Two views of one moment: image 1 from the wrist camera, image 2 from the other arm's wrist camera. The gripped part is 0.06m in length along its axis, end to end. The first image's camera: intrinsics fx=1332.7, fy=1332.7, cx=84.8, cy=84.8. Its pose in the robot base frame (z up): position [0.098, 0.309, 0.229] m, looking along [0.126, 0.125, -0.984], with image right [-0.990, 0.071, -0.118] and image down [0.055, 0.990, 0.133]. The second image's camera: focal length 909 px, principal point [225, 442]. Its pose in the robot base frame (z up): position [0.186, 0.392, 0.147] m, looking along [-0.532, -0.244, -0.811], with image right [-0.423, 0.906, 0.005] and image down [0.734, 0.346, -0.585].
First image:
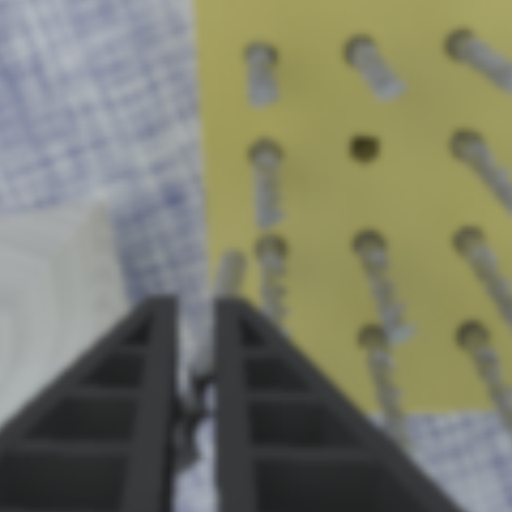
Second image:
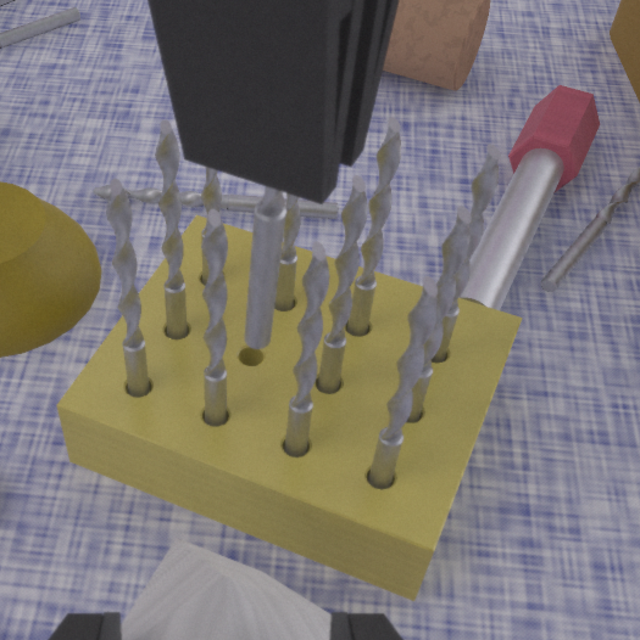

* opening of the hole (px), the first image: [364, 149]
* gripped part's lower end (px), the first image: [234, 261]
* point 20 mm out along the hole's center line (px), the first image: [377, 174]
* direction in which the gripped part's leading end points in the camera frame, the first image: [0.19, -0.20, 0.96]
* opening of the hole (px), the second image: [251, 355]
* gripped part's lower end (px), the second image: [257, 339]
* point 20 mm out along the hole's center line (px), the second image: [254, 277]
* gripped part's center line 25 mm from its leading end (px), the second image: [269, 218]
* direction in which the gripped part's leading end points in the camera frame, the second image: [-0.03, 0.50, 0.87]
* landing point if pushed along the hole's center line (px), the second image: [251, 454]
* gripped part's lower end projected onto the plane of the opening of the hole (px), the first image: [235, 213]

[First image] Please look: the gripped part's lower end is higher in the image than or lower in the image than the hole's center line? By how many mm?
lower, 10.9 mm

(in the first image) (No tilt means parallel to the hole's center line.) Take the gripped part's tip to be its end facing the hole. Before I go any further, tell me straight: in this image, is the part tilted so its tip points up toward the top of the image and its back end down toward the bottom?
Yes

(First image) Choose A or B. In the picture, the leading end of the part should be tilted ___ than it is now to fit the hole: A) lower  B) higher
A

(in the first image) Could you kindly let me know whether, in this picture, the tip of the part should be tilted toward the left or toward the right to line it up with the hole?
The tip should be tilted toward the left.

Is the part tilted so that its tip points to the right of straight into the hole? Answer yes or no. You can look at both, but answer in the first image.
yes

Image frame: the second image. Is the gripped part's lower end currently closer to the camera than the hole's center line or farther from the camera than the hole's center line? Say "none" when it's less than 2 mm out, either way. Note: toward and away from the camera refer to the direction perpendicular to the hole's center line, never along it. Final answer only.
closer

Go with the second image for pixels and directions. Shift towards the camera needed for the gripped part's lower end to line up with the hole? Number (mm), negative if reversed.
-22.9
